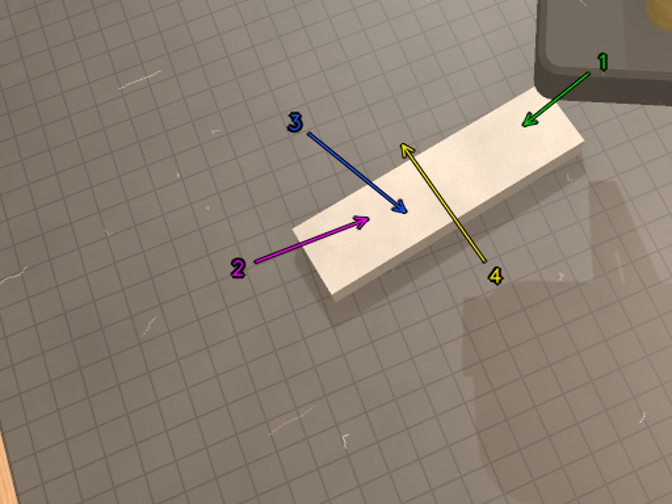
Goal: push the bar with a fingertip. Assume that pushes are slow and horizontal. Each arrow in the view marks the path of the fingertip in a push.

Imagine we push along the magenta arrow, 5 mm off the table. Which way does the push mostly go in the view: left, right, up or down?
right

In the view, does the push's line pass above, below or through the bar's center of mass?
Through it

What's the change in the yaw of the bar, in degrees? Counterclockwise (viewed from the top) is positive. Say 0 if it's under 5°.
0
